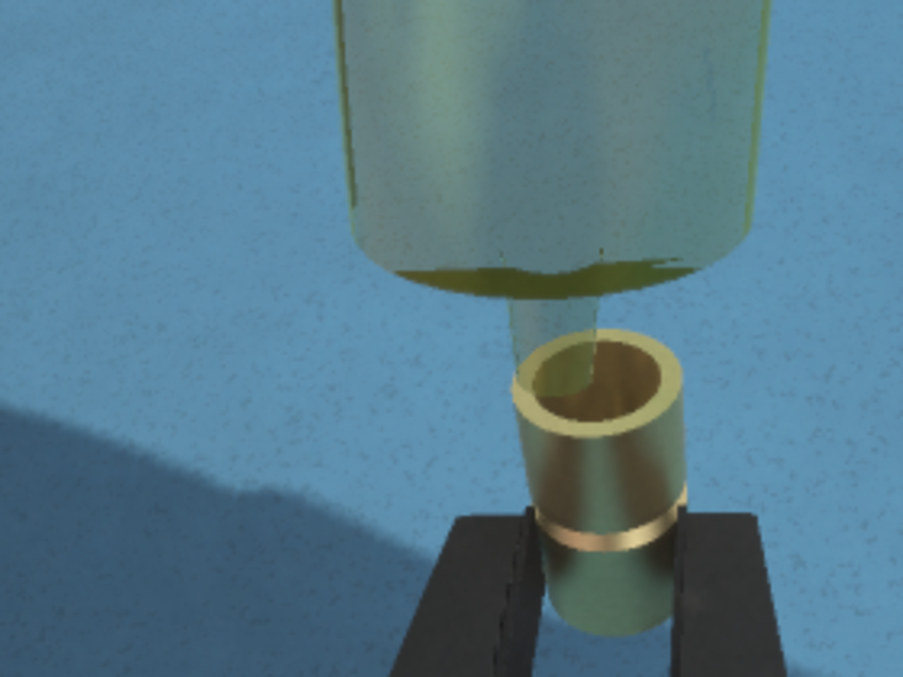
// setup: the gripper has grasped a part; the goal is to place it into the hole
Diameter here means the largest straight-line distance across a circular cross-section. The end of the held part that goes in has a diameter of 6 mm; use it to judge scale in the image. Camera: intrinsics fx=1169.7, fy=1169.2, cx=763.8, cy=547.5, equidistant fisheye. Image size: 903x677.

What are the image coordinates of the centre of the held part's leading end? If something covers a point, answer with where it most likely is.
(554, 376)
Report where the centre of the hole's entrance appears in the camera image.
(596, 379)
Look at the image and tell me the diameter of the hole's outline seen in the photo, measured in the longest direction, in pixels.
130 px
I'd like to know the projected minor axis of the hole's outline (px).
81 px
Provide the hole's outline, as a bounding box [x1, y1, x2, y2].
[532, 340, 661, 422]
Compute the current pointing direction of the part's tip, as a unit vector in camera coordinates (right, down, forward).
[-0.08, 0.76, 0.65]
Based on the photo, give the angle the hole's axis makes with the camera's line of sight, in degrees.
52 degrees
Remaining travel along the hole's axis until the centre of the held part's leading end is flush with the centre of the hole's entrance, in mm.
7.7 mm
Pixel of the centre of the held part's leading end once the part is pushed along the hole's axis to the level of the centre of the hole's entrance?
(566, 465)
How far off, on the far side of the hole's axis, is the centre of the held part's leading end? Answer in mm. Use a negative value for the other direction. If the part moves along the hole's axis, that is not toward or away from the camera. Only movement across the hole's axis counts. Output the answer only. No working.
-8.8
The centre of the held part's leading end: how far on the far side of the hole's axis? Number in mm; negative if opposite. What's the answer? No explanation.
-8.8
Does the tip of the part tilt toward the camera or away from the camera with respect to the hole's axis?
Toward
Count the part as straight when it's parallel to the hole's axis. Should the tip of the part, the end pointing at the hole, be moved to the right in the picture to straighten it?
Yes
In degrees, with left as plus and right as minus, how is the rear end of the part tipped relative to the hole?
-5°
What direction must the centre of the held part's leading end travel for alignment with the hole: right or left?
Right
